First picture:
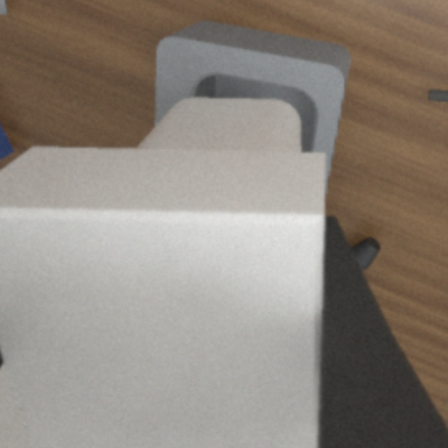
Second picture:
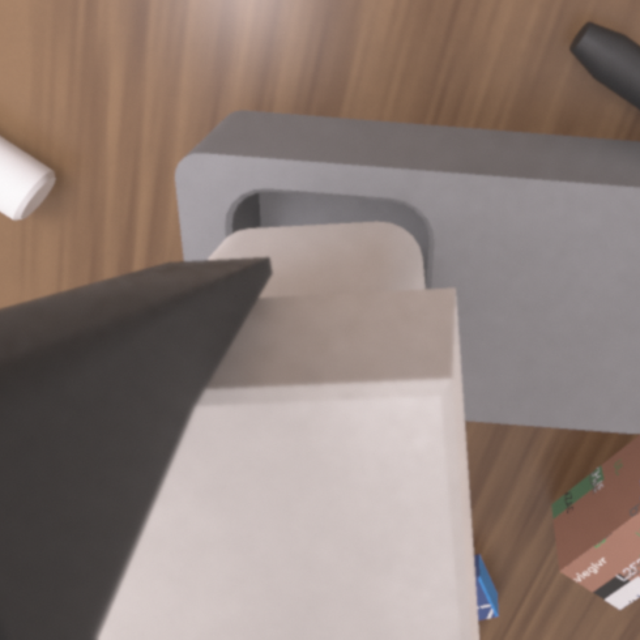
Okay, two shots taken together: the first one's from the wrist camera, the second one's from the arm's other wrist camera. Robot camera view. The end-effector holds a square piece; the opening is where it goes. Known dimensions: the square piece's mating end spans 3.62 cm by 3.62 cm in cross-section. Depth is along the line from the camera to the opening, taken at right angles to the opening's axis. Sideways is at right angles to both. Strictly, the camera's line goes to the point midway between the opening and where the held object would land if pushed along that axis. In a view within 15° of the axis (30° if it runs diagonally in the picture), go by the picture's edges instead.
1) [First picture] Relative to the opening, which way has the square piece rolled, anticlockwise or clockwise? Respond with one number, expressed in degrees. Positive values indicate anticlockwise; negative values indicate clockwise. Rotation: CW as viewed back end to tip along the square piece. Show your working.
Across its tip, its midline runs from (178, 155) to (297, 157)
Matched to the opening, that would run from (178, 147) to (296, 165)
So it's rolled about 8° anticlockwise
Answer: 8
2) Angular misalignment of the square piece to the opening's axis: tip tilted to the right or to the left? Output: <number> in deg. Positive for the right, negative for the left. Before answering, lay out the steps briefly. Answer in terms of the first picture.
Tip at (237, 156)
50 mm back along its center line: (187, 279)
If it were straight, that would be at (160, 274)
The difference has a component of 25.6 px to the right
At about 5.15 px/mm, that's 25.6 / 5.15 = 5.0 mm
Its back end leans asin(5.0 / 50) = 6° that way, so its tip points to the left
Answer: -6
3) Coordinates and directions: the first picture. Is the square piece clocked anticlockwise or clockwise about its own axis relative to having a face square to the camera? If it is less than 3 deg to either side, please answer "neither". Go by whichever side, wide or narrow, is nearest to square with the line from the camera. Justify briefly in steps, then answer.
Across its tip, its midline runs from (178, 155) to (297, 157)
Square to the camera, that would run from (181, 134) to (292, 177)
So it's rolled about 23° anticlockwise
Answer: Anticlockwise
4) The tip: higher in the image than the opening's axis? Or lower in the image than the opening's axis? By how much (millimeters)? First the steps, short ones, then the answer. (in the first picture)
Tip at (237, 156), opening at (250, 140)
Gap along the axis ≈ 9.3 mm
Pushed straight in, it lands at (246, 143)
Its miss has a component of 3.2 px toward the bottom of the picture
Scale that way ≈ 3.01 px/mm
Offset = 3.2 / 3.01 = 1.1 mm
Answer: 1.1 mm lower
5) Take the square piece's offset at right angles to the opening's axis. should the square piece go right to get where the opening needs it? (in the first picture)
yes
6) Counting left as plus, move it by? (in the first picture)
-1.2 mm
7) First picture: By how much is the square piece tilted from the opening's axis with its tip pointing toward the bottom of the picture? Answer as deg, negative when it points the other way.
-1
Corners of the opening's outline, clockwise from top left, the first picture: (194, 71), (318, 94), (301, 203), (189, 180)
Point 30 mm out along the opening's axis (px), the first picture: (217, 190)
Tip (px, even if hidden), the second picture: (327, 317)
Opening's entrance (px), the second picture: (329, 287)
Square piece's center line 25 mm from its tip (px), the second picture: (298, 392)
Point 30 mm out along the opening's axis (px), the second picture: (296, 382)
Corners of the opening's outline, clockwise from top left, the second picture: (227, 190), (431, 206), (420, 372), (240, 358)
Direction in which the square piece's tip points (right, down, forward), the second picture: [0.03, -0.38, 0.93]
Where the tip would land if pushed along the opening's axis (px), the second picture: (336, 291)
